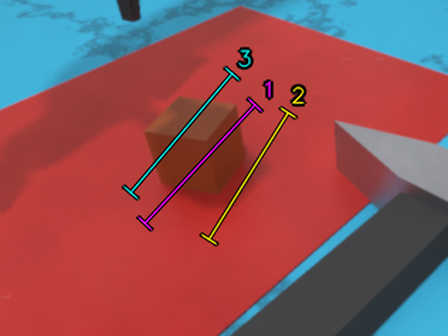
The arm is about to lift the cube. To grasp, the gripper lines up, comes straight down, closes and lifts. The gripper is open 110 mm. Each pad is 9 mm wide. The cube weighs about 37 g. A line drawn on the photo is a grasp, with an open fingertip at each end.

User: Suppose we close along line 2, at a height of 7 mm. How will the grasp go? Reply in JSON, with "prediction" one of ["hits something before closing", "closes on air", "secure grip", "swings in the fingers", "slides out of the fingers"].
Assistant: {"prediction": "closes on air"}
